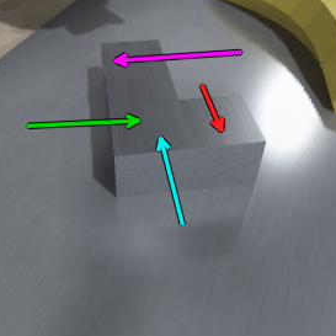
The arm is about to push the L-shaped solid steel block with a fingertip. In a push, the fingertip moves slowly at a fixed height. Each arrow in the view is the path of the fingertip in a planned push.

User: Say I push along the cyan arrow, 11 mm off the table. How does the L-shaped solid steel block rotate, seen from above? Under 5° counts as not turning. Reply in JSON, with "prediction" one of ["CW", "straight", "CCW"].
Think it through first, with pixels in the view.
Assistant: The push goes from (182, 223) to (160, 138).
In the view, it goes mostly up.
The center of mass is at (158, 115).
The push's line passes through the center of mass.
Pushing up, through the center of mass, slides it with almost no turn.
Answer: {"prediction": "straight"}
